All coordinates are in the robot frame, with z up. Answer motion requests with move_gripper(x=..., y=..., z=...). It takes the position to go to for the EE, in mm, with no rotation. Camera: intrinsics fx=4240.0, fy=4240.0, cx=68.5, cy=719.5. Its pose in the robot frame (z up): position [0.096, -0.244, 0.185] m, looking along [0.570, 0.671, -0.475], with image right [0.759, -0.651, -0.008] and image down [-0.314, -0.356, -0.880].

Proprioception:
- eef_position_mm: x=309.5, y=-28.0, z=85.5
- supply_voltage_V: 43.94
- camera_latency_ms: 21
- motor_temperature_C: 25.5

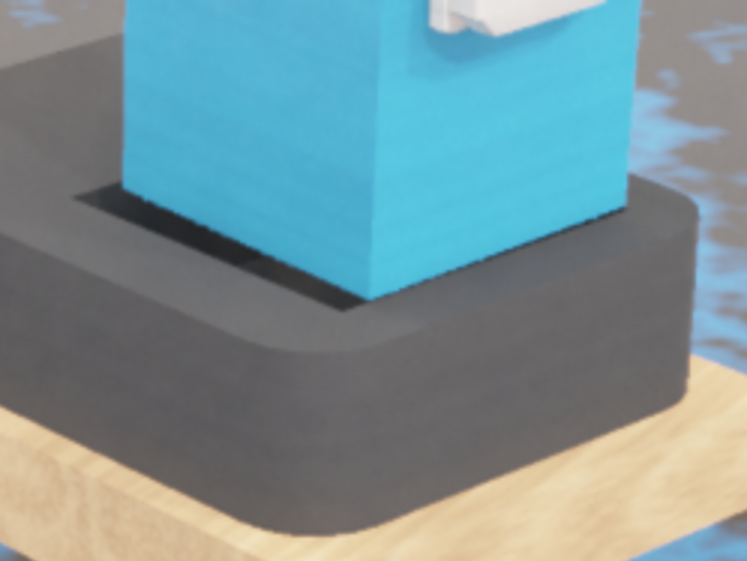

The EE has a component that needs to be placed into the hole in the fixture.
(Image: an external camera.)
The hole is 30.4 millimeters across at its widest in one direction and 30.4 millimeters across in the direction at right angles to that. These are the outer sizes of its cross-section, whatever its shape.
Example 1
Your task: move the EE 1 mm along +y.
move_gripper(x=309.5, y=-27.0, z=85.5)
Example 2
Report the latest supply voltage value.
43.94 V
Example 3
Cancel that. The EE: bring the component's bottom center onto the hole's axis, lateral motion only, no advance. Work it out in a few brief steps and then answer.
Now at x=309.5, y=-28.0, z=85.5
Move by x=-0.3, y=2.4, z=0.0
x: 309.5 - 0.3 = 309.2
y: -28.0 + 2.4 = -25.6
z: 85.5 + 0.0 = 85.5
=> move_gripper(x=309.2, y=-25.6, z=85.5)
